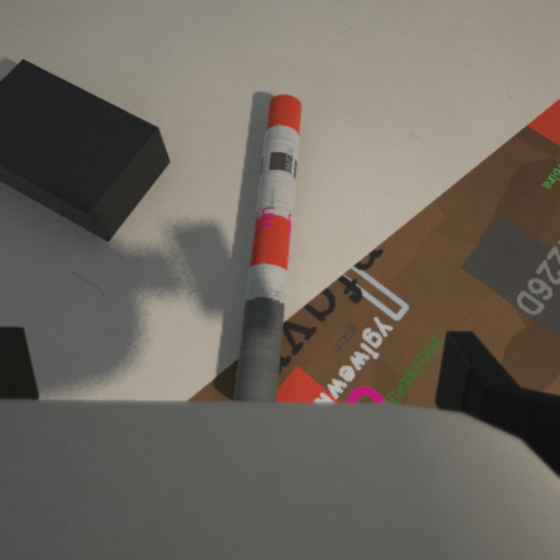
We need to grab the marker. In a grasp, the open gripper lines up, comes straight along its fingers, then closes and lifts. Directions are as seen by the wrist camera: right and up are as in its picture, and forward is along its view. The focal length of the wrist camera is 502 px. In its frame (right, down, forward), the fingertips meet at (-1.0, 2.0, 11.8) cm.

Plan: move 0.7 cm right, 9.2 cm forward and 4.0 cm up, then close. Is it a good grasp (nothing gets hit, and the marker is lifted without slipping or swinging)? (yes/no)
yes

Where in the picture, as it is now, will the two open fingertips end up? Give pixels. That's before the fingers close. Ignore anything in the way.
(158, 232) and (388, 234)

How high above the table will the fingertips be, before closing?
1.3 cm

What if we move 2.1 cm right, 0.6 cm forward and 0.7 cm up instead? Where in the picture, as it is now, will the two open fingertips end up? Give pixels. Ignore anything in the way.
(129, 329) and (516, 333)

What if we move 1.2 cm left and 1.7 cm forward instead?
(17, 352) and (374, 356)

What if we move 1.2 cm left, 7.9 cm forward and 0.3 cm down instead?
(100, 338) and (345, 341)

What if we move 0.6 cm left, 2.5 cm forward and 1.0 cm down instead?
(56, 382) and (392, 385)
